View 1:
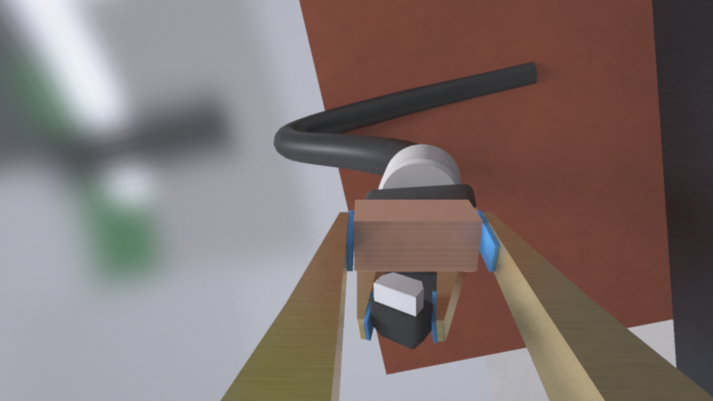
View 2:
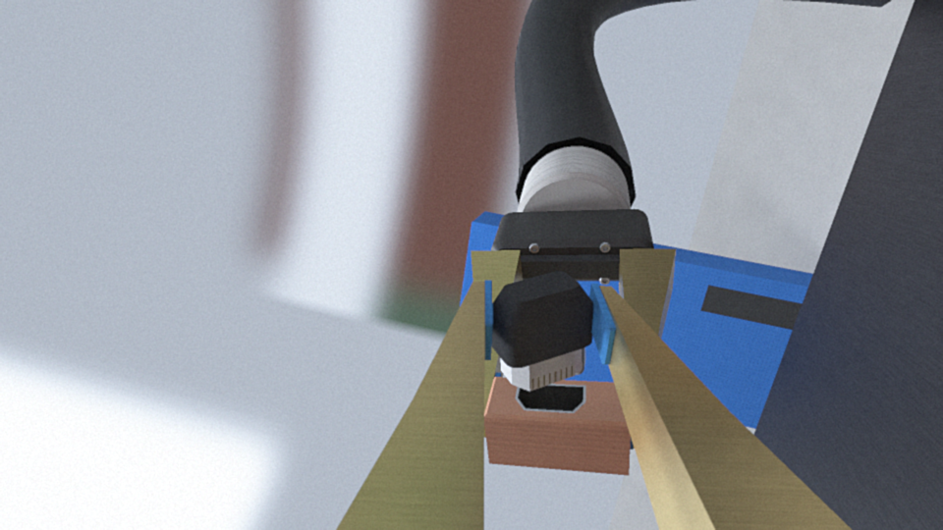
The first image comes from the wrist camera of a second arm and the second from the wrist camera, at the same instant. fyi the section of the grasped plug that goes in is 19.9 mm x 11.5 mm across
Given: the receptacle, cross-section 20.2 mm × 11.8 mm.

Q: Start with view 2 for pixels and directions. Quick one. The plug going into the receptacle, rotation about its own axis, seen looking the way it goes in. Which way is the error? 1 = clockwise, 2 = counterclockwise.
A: 2
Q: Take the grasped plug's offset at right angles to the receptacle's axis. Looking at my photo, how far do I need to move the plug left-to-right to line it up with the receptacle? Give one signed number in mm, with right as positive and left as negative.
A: +1.9 mm
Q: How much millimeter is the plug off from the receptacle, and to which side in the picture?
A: 1.9 mm to the left
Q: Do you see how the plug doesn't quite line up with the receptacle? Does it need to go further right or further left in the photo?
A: It needs to go further right.
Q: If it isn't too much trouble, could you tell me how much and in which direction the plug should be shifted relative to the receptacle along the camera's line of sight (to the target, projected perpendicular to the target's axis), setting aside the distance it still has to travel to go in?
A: 10.7 mm away from the camera
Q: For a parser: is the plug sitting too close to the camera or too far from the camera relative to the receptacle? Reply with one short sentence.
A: It is too close to the camera.
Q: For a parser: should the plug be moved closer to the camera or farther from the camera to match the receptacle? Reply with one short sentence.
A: It should be moved farther from the camera.
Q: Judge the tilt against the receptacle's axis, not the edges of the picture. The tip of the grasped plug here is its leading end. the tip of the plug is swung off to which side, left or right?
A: left
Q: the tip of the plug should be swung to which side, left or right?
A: right
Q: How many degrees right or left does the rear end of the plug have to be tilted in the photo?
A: 2° left.
